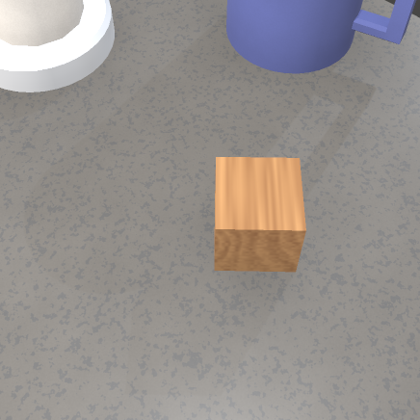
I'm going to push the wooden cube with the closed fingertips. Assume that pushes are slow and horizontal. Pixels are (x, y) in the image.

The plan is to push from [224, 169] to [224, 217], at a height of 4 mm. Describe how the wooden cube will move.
It slides, and turns counterclockwise by about 20° (seen from above).
